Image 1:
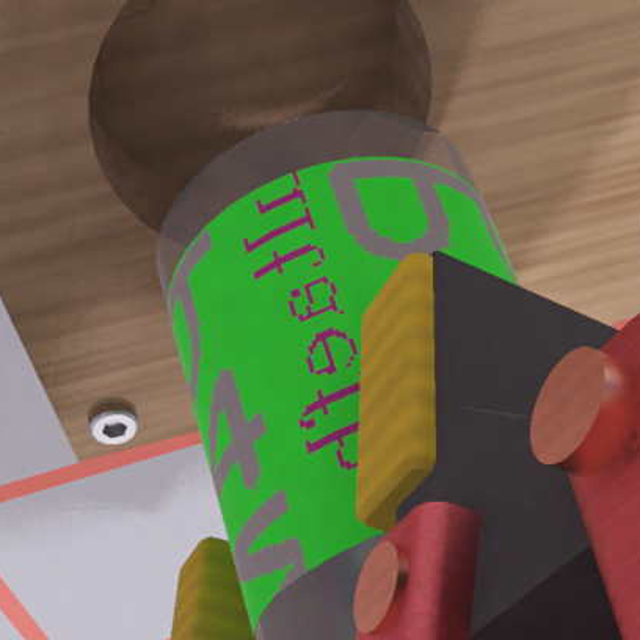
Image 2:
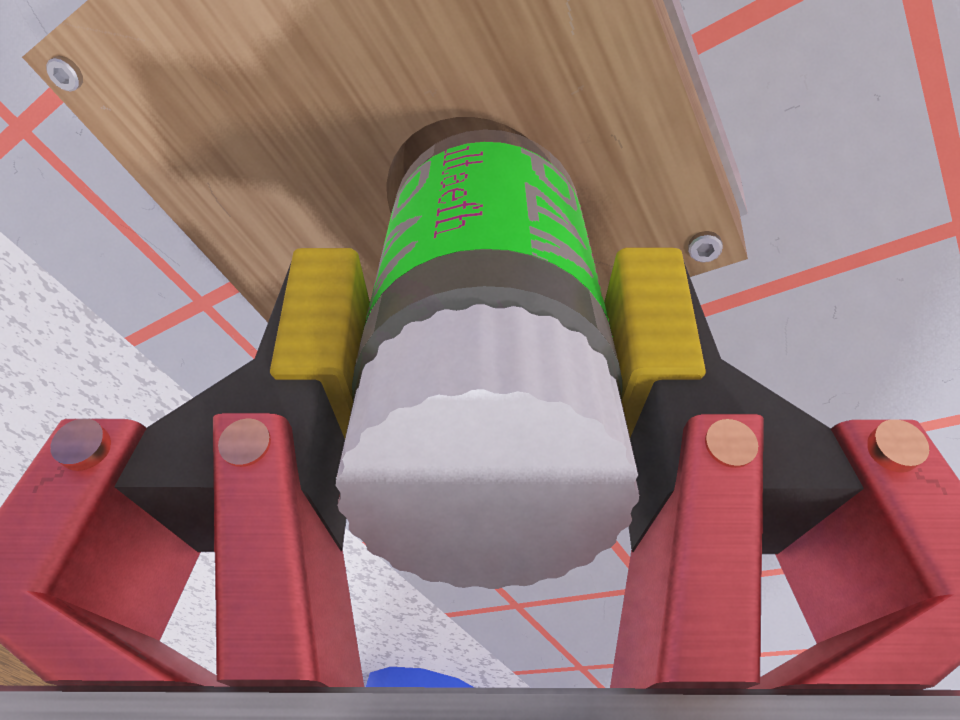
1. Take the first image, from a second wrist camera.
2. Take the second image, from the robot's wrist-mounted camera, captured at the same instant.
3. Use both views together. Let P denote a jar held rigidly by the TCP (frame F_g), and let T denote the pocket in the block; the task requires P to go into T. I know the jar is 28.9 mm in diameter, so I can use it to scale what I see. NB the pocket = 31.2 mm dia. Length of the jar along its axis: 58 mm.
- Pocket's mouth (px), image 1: x=267, y=115
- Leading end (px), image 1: x=313, y=223
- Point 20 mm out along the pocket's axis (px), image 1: x=324, y=258
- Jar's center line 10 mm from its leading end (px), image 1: x=344, y=313
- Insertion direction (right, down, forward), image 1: [-0.30, -0.80, 0.53]
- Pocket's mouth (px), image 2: x=473, y=204
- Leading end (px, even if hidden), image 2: x=486, y=215
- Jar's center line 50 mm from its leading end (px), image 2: x=487, y=442
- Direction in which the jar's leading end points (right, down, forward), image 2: [0.01, -0.62, 0.78]
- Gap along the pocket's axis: 9.2 mm
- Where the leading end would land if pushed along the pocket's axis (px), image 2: x=496, y=187
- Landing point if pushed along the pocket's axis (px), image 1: x=289, y=162
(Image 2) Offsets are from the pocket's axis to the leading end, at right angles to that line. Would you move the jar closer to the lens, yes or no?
No
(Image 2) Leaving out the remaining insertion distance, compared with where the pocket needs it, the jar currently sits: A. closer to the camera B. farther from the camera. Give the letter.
A
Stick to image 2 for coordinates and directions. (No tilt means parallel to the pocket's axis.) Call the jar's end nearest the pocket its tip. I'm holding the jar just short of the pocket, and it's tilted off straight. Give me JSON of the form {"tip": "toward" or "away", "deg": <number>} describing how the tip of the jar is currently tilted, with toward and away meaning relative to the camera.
{"tip": "away", "deg": 8}
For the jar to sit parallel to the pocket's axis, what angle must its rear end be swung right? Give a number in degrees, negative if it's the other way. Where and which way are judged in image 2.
-8
